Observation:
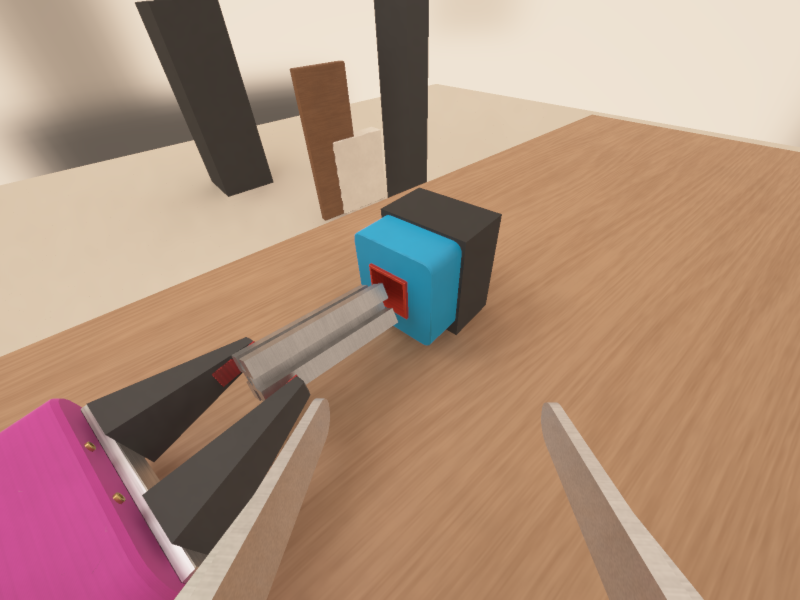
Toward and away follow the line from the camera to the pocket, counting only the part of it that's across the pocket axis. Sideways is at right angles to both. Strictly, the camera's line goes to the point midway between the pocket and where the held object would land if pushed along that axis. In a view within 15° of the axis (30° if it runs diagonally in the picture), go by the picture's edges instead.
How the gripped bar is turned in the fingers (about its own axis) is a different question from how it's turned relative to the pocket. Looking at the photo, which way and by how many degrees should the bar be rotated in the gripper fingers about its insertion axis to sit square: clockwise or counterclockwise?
clockwise, 31°
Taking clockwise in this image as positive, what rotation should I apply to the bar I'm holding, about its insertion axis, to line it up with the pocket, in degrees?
+31°
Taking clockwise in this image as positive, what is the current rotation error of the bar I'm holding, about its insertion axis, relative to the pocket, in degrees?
-31°
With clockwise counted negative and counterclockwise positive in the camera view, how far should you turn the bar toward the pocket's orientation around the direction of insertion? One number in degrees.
-31°
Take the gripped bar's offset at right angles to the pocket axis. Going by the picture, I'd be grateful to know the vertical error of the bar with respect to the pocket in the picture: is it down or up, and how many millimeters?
Down, 2.0 mm
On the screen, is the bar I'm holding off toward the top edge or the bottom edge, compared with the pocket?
bottom
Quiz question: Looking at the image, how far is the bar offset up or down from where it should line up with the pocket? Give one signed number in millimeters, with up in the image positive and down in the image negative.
-2.0 mm
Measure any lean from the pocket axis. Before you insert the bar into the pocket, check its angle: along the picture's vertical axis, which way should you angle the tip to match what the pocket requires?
Up
